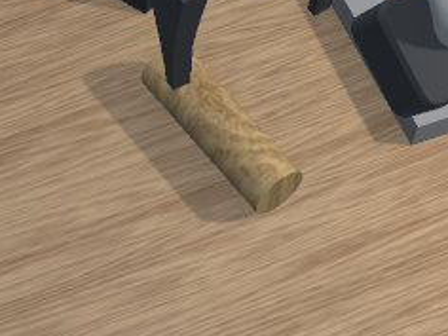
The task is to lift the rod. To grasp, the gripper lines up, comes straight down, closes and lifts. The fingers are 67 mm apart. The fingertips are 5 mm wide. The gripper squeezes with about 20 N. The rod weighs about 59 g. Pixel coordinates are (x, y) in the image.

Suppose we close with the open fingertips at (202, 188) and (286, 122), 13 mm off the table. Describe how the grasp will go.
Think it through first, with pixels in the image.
Way in: clear.
The fingers overlap it by 21 mm from their tips.
Width at the pads: 33 mm
Once gripped, the pads press on it head-on.
Weight: about 59 g
Center of mass: (219, 126), 22 mm horizontally from the middle of where it's gripped
The pads can hold that.
Answer: It's held firmly, and lifts cleanly.
